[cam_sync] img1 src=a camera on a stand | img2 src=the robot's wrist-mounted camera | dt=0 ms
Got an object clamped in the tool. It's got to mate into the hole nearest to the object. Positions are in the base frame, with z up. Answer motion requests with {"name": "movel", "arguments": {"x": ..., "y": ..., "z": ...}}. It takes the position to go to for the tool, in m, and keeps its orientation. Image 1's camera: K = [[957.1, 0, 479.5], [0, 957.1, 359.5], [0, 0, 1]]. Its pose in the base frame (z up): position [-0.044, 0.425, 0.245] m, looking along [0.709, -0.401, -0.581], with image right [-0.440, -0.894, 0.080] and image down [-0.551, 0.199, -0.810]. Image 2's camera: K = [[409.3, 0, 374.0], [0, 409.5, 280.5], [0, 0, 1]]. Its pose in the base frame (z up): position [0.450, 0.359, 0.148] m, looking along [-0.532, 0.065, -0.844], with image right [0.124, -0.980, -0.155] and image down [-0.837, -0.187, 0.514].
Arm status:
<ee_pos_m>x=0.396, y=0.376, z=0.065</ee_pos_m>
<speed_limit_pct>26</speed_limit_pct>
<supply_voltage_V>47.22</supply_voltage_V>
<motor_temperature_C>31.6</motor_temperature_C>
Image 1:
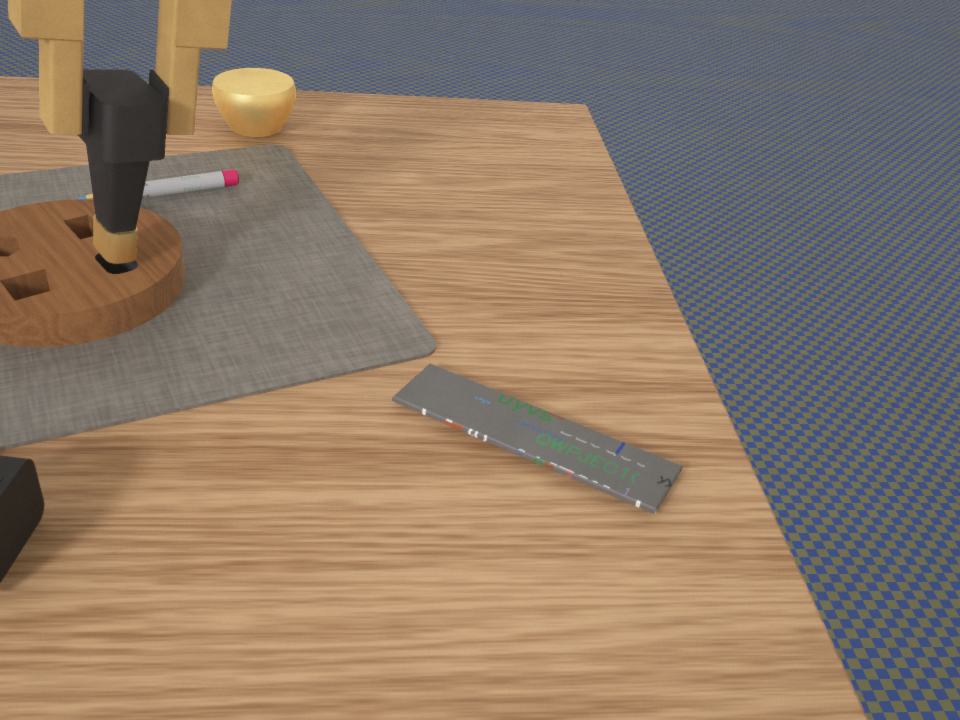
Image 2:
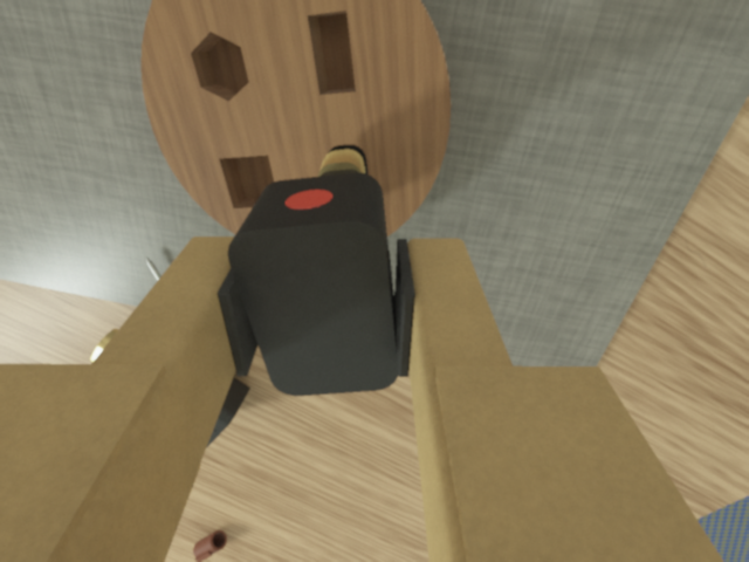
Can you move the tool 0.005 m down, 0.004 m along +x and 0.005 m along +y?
{"name": "movel", "arguments": {"x": 0.400, "y": 0.381, "z": 0.060}}
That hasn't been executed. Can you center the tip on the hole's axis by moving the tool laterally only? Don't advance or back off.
{"name": "movel", "arguments": {"x": 0.396, "y": 0.376, "z": 0.065}}
